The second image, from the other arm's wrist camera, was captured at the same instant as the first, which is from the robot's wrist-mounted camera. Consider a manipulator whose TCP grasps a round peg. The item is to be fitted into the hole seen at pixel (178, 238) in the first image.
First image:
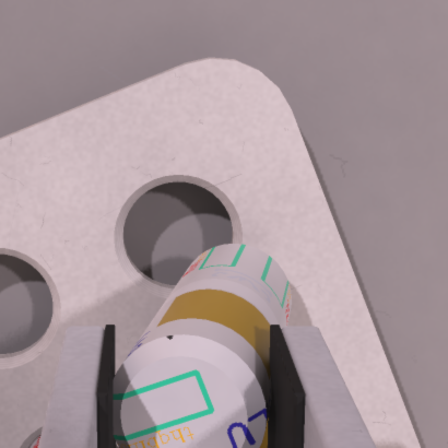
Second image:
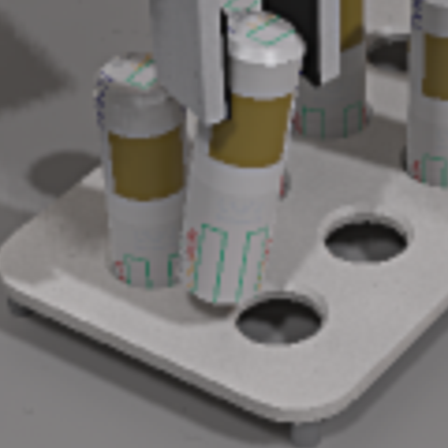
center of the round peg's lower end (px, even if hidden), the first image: (236, 295)
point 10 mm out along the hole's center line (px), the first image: (180, 257)
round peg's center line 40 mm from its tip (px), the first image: (191, 400)
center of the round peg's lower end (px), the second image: (218, 284)
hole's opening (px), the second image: (278, 312)
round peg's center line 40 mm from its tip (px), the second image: (253, 59)
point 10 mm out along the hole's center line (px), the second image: (276, 262)
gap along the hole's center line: 4.8 mm
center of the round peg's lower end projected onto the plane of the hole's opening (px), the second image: (220, 307)
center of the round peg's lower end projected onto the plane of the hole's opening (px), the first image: (233, 285)
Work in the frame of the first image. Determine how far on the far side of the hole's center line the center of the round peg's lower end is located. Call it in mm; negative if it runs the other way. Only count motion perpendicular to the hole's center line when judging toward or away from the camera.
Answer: 7.8
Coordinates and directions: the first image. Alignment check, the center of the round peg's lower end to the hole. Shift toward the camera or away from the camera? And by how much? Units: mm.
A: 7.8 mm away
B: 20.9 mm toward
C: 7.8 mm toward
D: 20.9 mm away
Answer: C
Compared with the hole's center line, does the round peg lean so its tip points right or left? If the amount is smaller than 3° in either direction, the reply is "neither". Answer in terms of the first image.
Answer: right
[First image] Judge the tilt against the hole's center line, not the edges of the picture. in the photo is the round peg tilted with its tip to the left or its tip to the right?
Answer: right
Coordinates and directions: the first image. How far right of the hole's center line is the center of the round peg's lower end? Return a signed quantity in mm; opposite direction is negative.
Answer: 5.9
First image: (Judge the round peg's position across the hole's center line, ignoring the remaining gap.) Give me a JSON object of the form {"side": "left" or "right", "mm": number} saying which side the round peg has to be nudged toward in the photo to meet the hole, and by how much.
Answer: {"side": "left", "mm": 5.9}
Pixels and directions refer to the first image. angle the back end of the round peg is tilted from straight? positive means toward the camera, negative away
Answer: +4.9°
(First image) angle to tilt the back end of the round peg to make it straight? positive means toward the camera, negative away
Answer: -4.9°
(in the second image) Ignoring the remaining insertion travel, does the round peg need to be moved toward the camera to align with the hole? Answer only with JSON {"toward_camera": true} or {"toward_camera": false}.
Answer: {"toward_camera": true}
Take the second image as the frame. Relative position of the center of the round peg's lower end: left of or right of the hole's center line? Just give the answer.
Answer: left
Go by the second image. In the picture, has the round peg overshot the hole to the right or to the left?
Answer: It has overshot to the left.
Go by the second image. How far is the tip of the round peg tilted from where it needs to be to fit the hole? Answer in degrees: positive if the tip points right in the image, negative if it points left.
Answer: -10.4°
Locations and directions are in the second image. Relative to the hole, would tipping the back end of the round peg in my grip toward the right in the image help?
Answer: No
